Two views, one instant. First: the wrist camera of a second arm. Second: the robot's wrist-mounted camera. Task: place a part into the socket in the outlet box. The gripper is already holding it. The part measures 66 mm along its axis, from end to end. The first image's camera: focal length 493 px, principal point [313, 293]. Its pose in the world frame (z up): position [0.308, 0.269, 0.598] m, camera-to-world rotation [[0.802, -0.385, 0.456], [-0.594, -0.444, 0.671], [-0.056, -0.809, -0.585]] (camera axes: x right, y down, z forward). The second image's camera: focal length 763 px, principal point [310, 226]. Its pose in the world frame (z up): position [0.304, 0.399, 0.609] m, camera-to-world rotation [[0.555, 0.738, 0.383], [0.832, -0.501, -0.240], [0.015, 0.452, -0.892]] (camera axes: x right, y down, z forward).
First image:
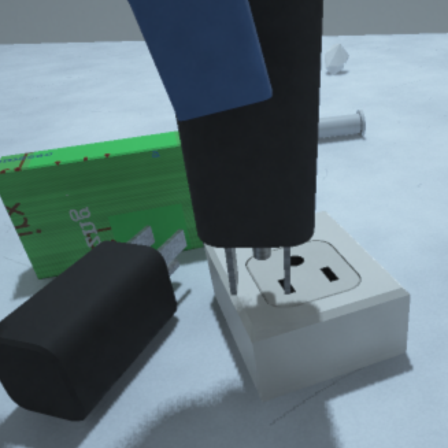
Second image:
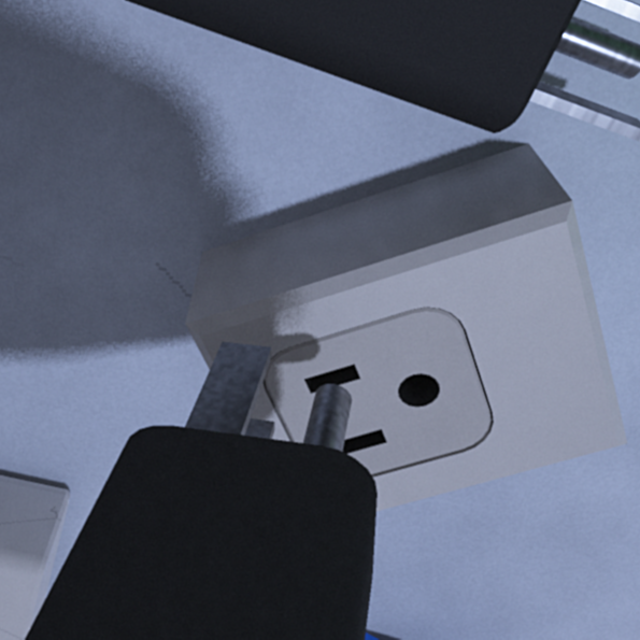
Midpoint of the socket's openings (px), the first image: [301, 270]
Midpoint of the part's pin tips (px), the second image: [288, 389]
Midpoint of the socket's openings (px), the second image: [380, 401]
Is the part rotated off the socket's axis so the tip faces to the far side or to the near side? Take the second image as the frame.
Near side
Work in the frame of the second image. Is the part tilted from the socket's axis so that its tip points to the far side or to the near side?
Near side
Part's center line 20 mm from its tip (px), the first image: [257, 206]
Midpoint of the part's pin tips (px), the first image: [261, 271]
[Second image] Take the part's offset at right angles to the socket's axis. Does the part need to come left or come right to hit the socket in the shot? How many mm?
Right, 12.3 mm
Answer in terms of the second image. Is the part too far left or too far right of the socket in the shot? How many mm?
Left, 12.3 mm
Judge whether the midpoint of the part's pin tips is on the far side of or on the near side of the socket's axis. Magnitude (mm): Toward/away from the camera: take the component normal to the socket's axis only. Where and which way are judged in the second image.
Near side, 10.6 mm
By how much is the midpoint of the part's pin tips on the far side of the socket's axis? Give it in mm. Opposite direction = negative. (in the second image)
-10.6
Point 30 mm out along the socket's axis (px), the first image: [292, 169]
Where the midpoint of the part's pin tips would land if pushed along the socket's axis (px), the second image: [289, 347]
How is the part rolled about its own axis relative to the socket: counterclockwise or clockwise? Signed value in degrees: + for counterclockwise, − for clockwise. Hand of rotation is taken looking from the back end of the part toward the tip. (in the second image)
-20
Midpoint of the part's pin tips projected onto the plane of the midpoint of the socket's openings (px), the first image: [265, 300]
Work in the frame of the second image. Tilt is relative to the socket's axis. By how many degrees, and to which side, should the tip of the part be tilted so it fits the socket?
12° to the left
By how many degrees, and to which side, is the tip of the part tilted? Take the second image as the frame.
12° to the right
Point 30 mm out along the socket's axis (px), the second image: [406, 580]
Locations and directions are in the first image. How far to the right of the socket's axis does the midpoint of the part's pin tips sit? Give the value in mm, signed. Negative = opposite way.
-10.5
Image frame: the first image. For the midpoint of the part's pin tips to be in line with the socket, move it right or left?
Right
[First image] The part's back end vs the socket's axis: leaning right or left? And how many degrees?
Right, 4°
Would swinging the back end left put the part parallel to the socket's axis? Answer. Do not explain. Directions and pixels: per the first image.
Yes
